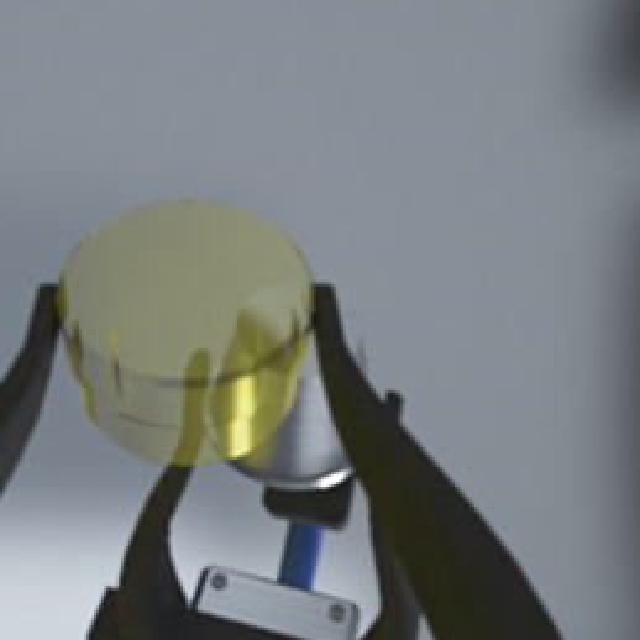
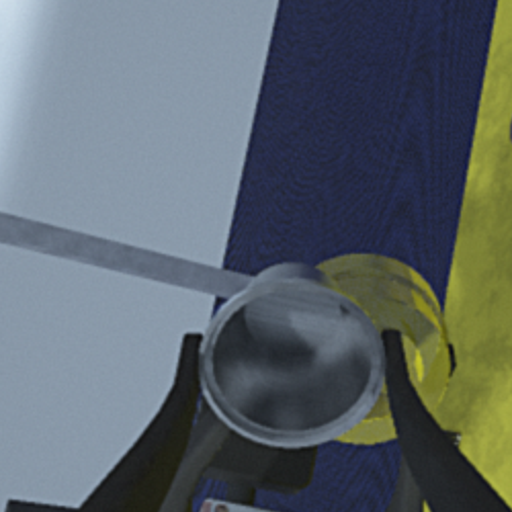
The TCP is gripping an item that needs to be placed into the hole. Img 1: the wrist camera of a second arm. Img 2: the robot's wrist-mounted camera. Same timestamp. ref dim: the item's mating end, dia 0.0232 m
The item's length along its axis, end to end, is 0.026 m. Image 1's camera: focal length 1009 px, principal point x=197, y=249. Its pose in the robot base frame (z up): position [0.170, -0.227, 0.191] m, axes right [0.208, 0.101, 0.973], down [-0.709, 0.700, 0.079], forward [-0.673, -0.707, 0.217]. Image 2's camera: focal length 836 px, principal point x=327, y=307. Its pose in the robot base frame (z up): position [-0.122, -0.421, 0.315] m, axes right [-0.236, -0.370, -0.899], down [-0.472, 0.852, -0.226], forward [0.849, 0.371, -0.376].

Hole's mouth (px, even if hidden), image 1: x=187, y=373
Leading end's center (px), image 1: x=298, y=327
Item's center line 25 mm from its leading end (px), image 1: x=290, y=407
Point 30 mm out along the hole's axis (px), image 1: x=190, y=467
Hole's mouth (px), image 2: x=366, y=373
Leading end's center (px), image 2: x=292, y=311
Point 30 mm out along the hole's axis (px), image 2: x=378, y=446
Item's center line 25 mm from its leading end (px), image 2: x=292, y=364
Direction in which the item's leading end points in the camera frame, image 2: [-0.04, -0.41, 0.91]
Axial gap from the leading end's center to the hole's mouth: 0 mm
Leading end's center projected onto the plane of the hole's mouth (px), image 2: x=292, y=311
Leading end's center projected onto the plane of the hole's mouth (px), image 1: x=298, y=327
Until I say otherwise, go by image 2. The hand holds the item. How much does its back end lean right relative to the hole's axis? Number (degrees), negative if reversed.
0
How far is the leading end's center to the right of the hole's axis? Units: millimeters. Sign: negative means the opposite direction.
-16
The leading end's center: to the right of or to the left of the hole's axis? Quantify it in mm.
Left, 16 mm
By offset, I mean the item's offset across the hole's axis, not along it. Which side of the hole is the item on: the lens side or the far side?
the lens side
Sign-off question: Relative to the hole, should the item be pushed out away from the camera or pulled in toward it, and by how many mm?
Out away from the camera, 17 mm
